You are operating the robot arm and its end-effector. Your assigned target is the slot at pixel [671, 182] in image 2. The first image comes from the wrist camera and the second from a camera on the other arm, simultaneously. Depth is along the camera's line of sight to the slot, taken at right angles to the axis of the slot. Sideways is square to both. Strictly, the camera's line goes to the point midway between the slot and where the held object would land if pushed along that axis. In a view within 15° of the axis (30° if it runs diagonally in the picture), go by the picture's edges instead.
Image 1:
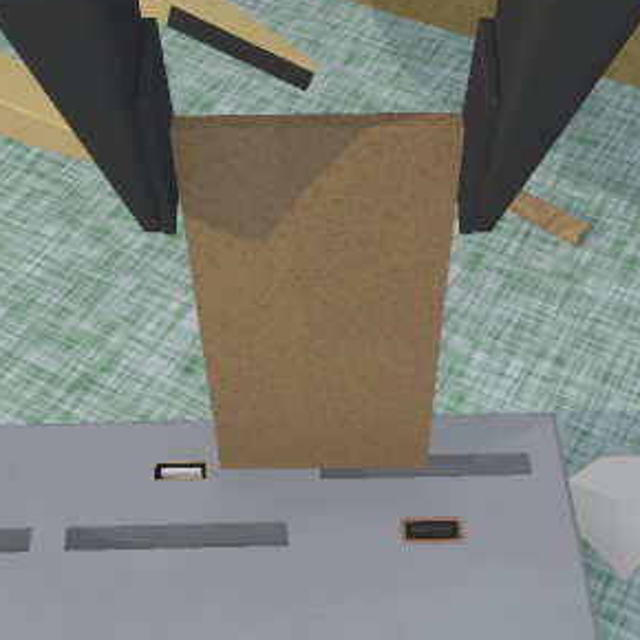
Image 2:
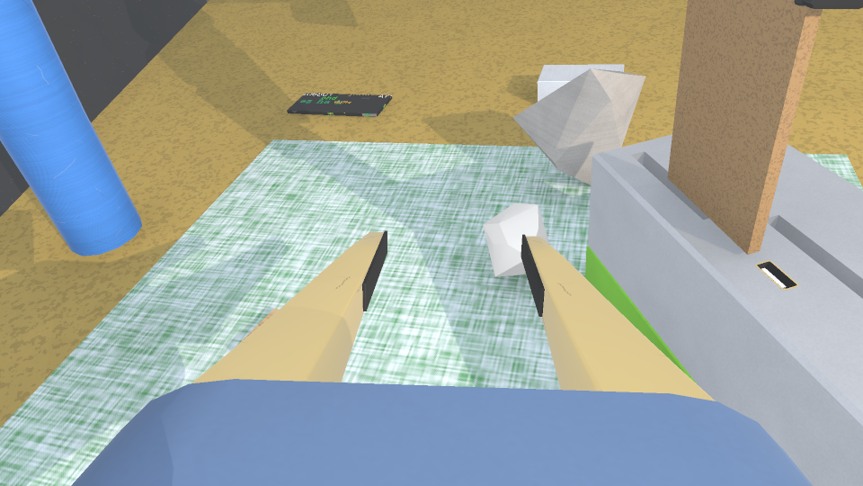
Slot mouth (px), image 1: [425, 465]
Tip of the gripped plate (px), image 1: [323, 461]
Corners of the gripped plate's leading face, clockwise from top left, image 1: [221, 454], [425, 453], [426, 467], [220, 469]
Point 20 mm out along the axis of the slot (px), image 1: [432, 415]
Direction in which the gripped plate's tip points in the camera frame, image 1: [0.02, 0.62, 0.79]
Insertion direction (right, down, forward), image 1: [0.00, 0.59, 0.81]
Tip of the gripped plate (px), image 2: [709, 211]
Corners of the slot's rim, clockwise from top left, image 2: [630, 154], [644, 151], [719, 215], [703, 219]
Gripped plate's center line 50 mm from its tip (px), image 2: [732, 82]
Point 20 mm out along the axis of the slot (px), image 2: [677, 137]
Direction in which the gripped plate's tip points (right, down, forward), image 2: [0.16, 0.76, 0.64]
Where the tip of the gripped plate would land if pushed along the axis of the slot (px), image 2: [708, 216]
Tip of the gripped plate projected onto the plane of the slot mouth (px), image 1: [323, 466]

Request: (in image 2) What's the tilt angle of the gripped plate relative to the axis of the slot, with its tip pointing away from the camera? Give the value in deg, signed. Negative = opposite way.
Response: +2

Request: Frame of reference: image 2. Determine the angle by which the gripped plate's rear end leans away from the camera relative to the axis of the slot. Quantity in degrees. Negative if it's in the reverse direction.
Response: -2

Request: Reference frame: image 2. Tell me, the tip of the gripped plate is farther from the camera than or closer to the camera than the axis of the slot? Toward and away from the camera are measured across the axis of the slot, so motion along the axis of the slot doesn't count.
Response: Closer

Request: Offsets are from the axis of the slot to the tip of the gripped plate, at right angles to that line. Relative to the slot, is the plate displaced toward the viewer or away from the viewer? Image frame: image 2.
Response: Toward the viewer

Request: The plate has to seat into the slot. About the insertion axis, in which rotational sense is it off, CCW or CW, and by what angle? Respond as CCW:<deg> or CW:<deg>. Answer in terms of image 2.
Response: CW:2

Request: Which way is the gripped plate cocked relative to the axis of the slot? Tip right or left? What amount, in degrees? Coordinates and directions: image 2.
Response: Right, 1°

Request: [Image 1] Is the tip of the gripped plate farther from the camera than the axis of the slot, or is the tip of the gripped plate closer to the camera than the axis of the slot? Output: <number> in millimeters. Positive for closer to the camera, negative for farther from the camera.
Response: +2.5
